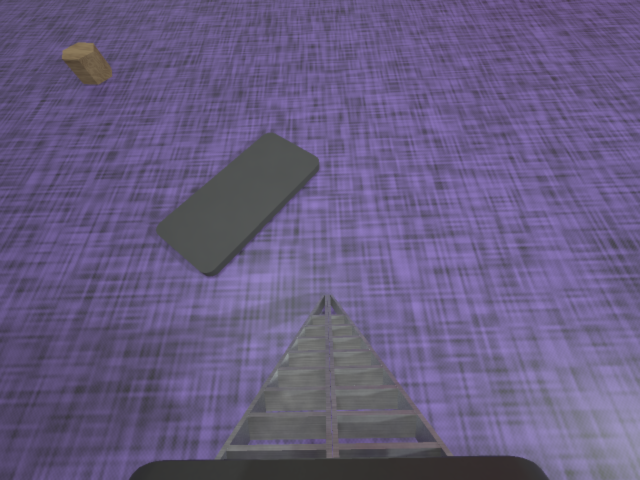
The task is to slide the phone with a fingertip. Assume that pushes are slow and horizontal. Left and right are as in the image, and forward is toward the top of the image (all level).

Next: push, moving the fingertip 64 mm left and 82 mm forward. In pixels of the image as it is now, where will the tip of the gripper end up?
(250, 203)

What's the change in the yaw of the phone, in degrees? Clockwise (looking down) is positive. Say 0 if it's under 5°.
0

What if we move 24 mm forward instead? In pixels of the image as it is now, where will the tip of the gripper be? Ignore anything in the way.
(327, 267)
